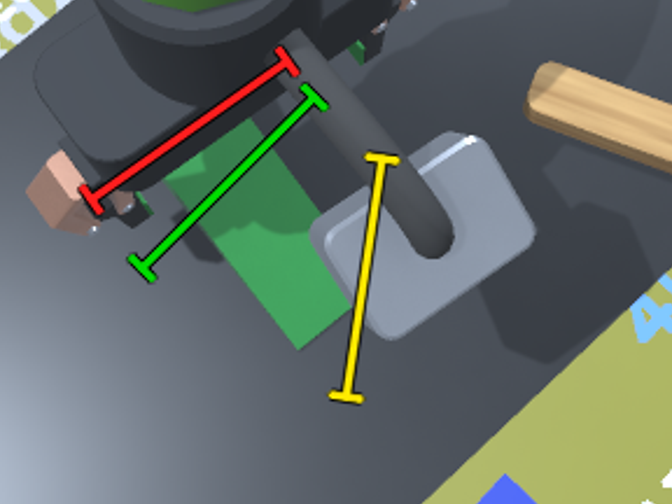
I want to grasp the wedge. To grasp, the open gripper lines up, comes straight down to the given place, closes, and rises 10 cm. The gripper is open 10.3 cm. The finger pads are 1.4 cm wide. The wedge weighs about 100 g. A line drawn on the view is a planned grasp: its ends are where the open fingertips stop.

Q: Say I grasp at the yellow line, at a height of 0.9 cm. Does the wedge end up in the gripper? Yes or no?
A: No
